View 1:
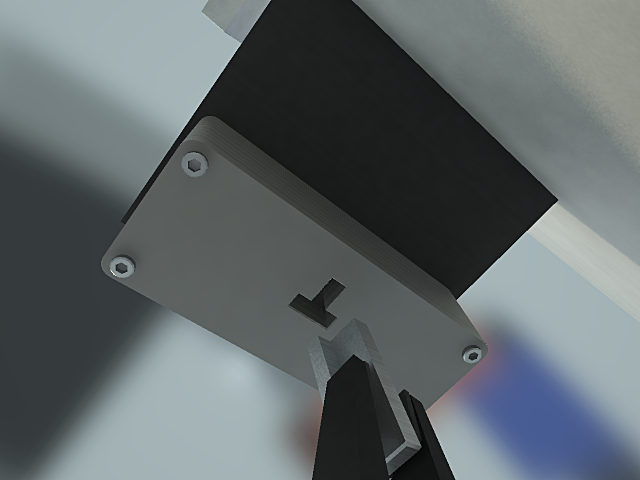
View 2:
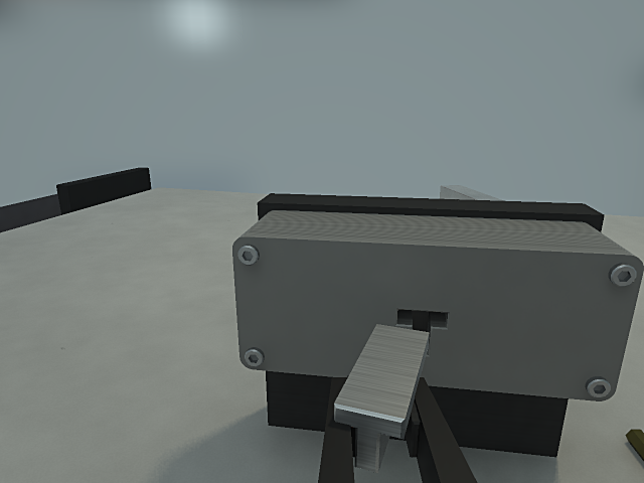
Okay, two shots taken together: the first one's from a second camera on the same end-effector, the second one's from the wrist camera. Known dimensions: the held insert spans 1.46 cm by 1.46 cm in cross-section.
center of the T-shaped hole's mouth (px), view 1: (323,300)
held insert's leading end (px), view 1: (342,336)
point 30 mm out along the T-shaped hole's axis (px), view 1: (336,368)
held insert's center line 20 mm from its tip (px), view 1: (363,394)
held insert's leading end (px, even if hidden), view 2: (401,350)
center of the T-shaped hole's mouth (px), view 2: (421,333)
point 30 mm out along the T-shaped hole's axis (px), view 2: (426,393)
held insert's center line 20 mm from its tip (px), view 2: (386,390)
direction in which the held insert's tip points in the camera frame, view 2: [0.33, -0.27, 0.90]
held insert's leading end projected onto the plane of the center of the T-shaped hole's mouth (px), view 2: (401,329)
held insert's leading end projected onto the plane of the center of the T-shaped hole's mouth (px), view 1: (336,312)

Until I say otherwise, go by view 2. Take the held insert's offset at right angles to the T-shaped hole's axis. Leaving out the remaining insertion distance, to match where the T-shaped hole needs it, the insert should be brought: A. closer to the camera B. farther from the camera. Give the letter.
B

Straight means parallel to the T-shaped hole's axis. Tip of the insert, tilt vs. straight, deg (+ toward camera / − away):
-2°

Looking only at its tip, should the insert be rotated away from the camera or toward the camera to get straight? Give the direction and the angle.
Toward the camera, 2°

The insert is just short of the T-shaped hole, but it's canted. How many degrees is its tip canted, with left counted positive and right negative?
-10°
